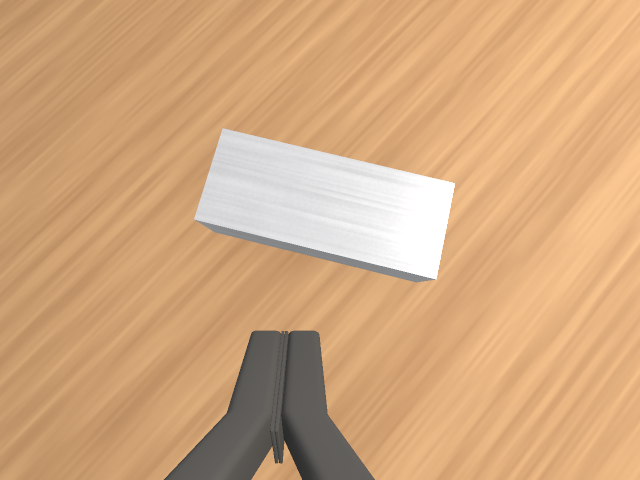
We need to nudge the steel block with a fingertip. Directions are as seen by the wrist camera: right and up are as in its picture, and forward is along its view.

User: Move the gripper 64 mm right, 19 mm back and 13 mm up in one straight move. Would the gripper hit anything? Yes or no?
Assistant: No

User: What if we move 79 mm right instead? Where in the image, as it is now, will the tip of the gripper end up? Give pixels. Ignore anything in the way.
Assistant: (548, 348)
